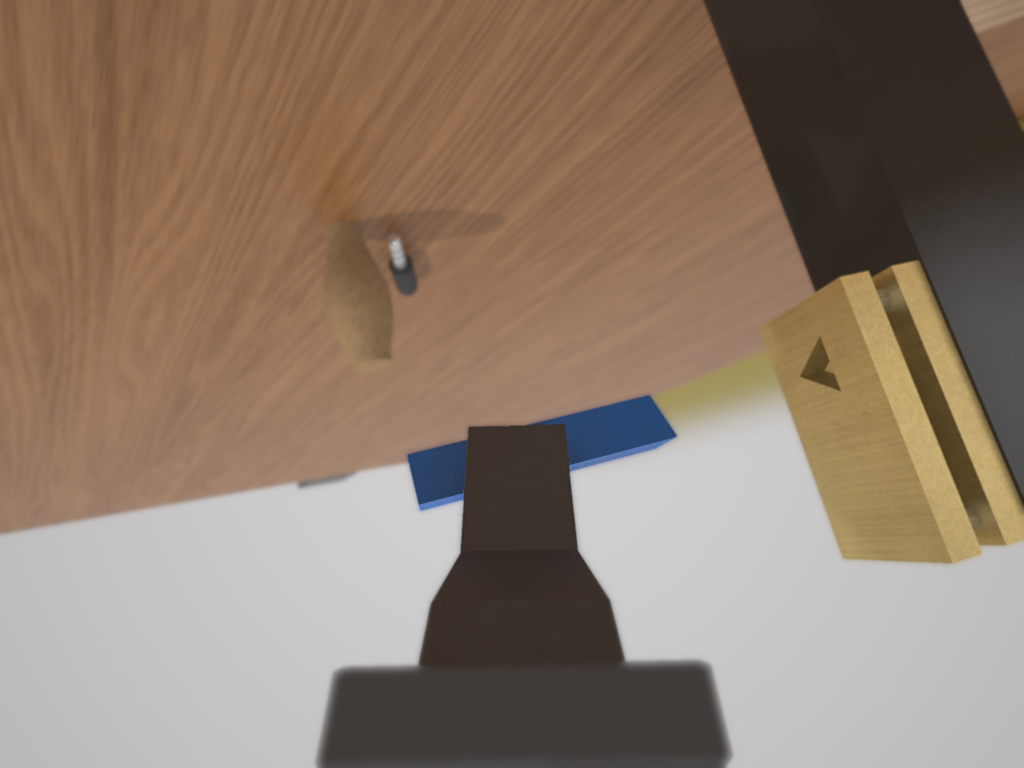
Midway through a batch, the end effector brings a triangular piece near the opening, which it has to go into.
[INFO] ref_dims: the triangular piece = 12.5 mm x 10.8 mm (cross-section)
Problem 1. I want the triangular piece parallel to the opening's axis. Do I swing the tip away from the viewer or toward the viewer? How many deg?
0.5 degrees away
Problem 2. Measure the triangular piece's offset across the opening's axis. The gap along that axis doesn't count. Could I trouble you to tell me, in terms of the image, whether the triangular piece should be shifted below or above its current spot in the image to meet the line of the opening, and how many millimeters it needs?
Above, 4 mm
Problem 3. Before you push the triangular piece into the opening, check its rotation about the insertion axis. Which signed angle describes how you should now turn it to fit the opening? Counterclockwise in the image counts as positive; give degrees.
-33.2°
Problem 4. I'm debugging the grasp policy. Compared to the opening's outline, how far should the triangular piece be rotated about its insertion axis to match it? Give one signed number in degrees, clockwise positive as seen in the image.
33.2°
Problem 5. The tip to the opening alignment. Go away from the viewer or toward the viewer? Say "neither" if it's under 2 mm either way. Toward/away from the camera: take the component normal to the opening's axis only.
neither
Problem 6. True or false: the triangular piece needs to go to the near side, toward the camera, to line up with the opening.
False
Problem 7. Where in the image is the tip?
(661, 426)
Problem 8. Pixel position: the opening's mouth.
(819, 368)
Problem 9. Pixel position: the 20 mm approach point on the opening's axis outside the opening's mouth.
(740, 387)
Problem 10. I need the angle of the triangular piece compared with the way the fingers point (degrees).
73.7
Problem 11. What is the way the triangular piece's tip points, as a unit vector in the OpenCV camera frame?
[0.96, -0.22, 0.19]
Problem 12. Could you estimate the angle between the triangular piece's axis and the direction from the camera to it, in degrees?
66.5
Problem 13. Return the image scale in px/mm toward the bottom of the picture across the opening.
4.5
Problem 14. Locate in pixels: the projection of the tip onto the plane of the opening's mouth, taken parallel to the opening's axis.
(826, 384)
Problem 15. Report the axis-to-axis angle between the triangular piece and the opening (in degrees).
0.6
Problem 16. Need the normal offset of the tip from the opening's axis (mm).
4
